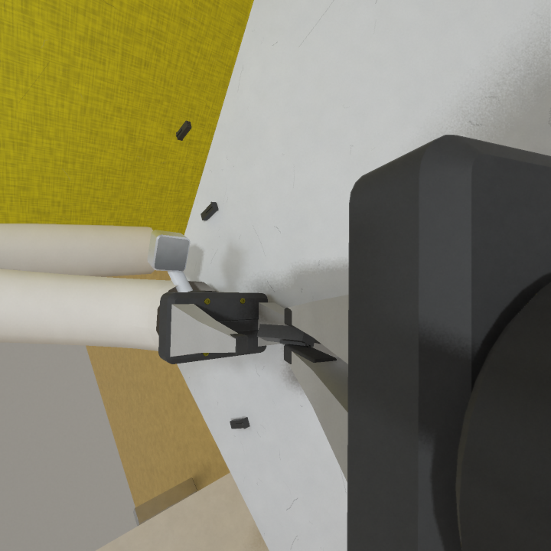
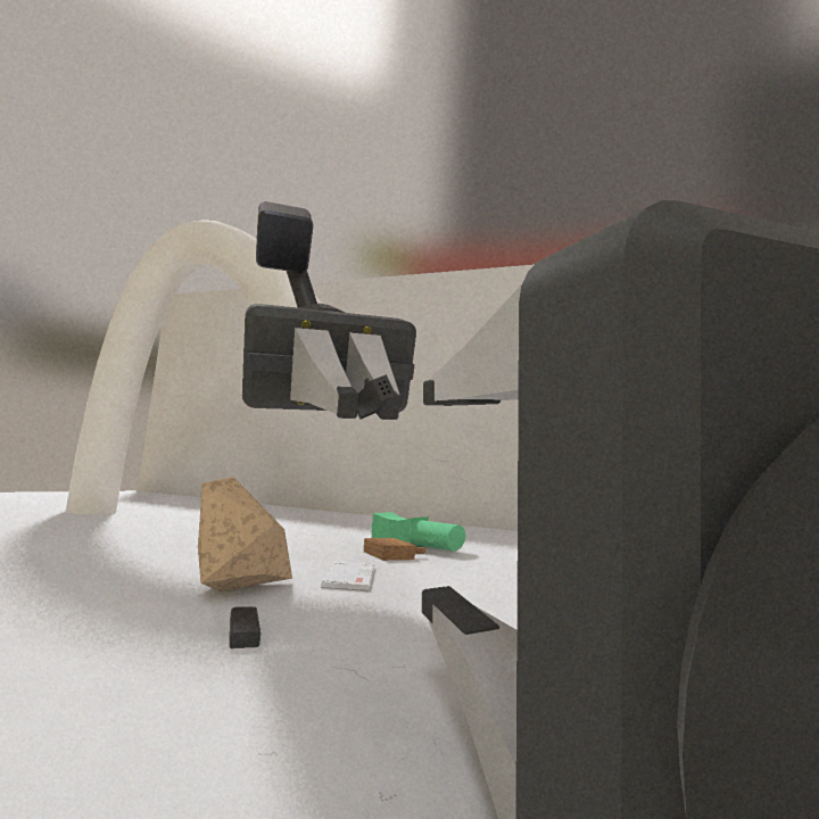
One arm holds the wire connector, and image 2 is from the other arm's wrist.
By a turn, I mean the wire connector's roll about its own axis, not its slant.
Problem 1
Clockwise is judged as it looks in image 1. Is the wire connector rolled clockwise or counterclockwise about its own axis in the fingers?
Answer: clockwise
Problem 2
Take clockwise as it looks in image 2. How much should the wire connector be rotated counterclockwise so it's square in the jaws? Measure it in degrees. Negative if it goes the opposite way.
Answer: -25
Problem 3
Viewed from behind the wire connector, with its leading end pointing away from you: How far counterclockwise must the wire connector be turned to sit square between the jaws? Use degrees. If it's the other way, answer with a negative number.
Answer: 25
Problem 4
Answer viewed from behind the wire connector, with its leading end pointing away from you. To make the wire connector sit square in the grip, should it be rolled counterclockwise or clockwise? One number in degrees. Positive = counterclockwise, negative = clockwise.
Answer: 25
